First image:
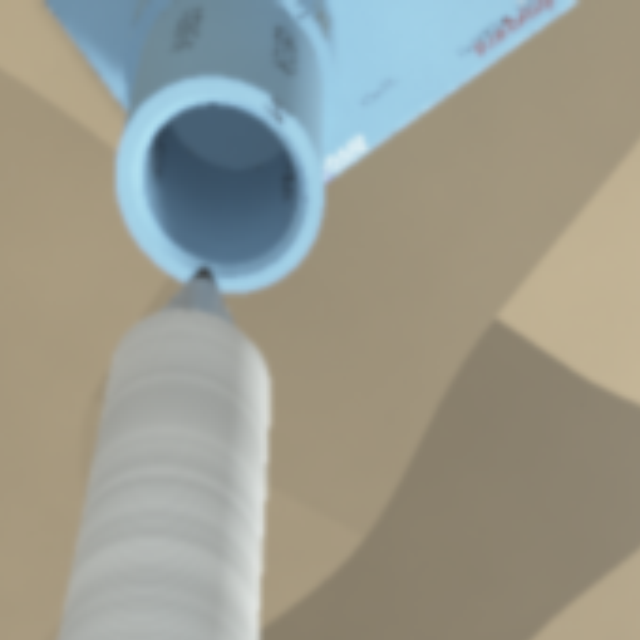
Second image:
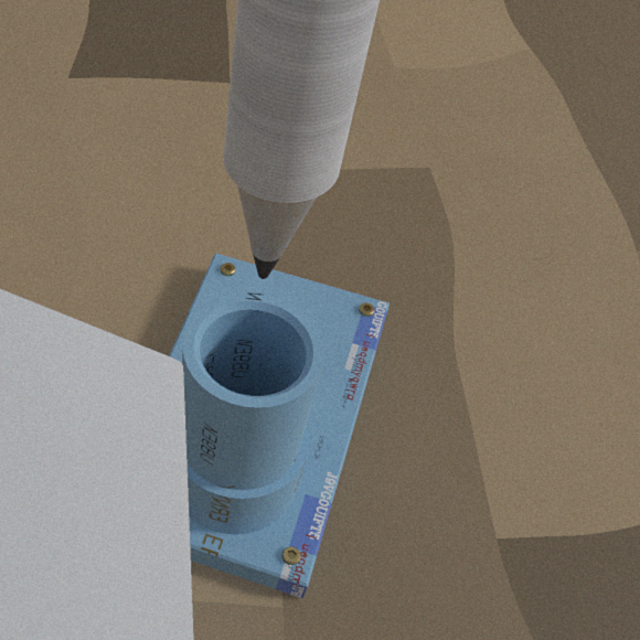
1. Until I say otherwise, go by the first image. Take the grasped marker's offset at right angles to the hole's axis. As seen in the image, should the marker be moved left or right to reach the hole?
Right

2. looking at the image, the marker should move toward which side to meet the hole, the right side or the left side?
the right side
